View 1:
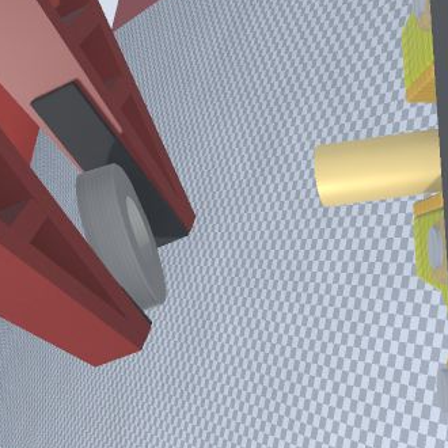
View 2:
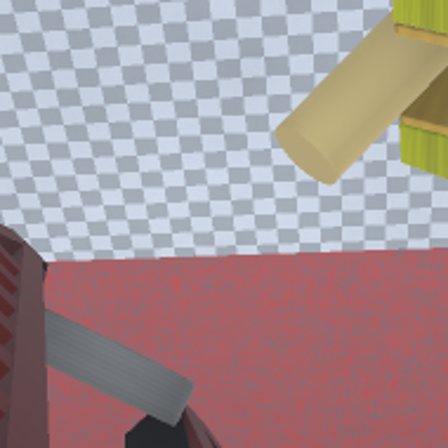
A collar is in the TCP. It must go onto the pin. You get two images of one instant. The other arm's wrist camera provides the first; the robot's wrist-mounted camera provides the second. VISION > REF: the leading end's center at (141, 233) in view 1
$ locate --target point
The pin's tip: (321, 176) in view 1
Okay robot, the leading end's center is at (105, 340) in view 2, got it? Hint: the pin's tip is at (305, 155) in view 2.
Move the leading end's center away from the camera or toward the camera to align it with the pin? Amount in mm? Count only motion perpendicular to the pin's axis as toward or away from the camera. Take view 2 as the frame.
toward, 6 mm
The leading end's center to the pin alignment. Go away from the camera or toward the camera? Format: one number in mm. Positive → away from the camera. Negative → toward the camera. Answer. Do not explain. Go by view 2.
-6
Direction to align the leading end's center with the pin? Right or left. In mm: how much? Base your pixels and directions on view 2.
right, 2 mm
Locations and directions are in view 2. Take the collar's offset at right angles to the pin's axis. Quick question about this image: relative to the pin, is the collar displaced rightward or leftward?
It's displaced leftward.
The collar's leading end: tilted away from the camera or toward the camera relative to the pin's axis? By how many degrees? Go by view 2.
toward, 4°
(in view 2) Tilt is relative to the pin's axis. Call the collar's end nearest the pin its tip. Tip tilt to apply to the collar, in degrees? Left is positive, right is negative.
-18°
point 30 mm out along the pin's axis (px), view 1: (118, 203)
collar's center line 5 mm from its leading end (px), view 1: (107, 244)
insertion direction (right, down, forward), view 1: [0.99, -0.13, -0.11]
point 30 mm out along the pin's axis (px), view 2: (113, 353)
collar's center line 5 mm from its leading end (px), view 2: (85, 381)
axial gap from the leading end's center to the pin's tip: 29 mm
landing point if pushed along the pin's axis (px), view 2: (283, 157)
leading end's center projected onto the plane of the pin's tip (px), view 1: (331, 208)
